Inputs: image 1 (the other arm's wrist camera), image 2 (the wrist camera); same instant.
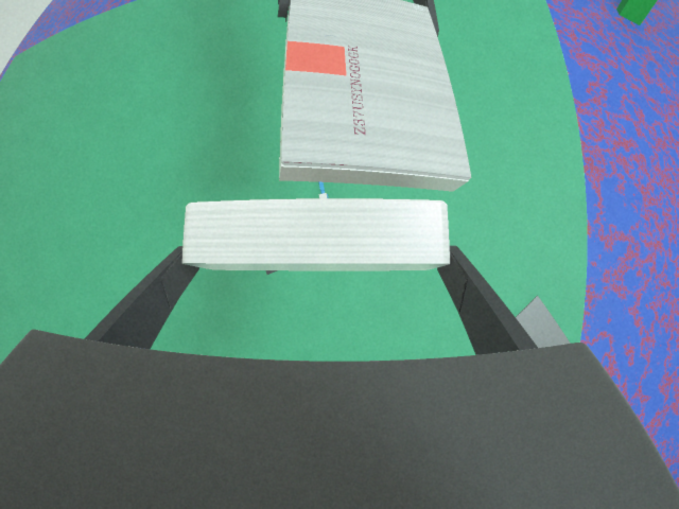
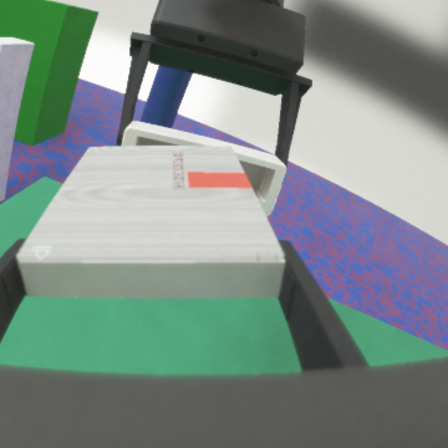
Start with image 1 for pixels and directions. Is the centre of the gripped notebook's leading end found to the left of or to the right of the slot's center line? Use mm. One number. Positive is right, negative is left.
24.3

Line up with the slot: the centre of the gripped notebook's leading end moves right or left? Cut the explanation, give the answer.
Left

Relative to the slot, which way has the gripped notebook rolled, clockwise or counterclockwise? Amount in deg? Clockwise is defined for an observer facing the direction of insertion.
13 degrees counterclockwise

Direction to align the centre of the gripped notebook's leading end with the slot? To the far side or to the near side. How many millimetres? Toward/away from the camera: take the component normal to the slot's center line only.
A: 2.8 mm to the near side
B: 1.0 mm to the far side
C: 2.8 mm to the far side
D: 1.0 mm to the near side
C

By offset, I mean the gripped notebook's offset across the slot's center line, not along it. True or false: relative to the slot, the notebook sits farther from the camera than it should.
False

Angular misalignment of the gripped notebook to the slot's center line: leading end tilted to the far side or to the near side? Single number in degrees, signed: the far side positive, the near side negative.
-3

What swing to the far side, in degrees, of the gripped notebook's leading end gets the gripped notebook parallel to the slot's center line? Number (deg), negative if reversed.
3

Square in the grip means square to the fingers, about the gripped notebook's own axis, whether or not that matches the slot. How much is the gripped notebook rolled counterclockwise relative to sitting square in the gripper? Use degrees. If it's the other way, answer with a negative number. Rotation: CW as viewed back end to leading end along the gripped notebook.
0

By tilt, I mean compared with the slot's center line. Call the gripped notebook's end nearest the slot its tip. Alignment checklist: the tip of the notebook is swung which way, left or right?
right

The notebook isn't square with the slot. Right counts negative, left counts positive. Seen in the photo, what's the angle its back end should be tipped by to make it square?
-2°
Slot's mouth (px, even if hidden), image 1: [313, 208]
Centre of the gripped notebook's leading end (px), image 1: [380, 179]
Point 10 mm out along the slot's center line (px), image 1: [314, 183]
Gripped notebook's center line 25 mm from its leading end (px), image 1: [374, 121]
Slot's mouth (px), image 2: [203, 169]
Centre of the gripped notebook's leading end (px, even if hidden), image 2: [160, 157]
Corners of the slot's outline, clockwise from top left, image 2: [137, 135], [275, 169], [265, 201], [130, 170]
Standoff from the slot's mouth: 10.5 mm
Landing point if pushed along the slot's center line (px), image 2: [161, 153]
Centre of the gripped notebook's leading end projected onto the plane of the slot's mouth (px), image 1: [381, 206]

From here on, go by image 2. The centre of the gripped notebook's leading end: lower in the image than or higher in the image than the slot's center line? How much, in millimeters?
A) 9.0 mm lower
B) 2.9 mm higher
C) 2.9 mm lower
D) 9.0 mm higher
D

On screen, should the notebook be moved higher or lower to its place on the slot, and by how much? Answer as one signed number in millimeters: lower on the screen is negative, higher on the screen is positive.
-9.0 mm
